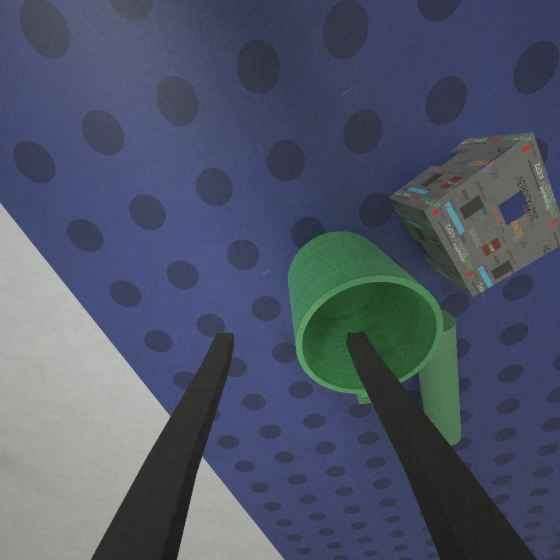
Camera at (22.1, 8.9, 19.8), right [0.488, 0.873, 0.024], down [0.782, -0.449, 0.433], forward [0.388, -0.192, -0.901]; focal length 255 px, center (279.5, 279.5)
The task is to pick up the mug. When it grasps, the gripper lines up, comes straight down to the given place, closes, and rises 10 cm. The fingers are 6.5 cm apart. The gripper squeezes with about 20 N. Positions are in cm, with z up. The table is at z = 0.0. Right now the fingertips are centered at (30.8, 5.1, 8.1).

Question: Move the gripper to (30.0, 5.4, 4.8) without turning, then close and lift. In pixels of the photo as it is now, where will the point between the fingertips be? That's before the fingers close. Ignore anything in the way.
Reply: (285, 297)

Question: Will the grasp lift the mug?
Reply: Yes.

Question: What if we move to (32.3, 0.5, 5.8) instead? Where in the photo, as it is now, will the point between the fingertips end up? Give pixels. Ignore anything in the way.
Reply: (242, 358)

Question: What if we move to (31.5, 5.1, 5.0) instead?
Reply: (293, 318)

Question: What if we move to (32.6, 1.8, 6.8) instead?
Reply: (259, 364)

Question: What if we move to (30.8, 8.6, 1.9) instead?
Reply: (326, 268)

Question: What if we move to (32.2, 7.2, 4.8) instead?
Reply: (324, 310)

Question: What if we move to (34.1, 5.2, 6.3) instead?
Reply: (313, 355)

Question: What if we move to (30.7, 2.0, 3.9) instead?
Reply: (250, 319)

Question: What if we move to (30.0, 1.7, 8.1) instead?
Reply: (234, 352)
